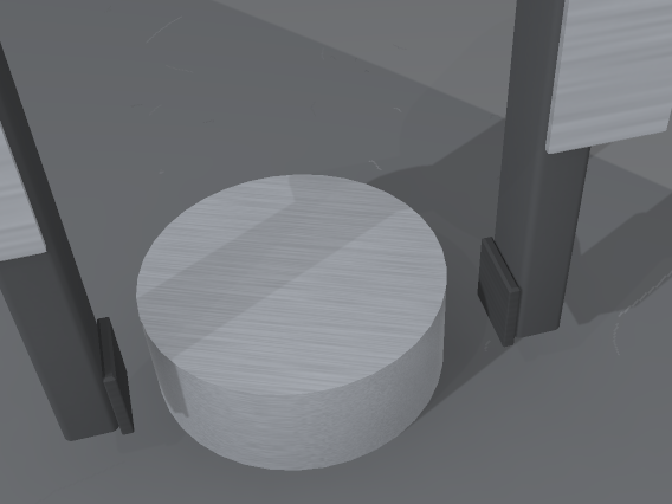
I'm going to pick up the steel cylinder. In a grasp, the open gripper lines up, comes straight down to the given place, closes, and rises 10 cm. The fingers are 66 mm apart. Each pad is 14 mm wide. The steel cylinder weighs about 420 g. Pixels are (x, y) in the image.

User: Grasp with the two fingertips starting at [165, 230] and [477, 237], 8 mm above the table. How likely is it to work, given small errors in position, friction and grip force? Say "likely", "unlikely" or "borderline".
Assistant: unlikely
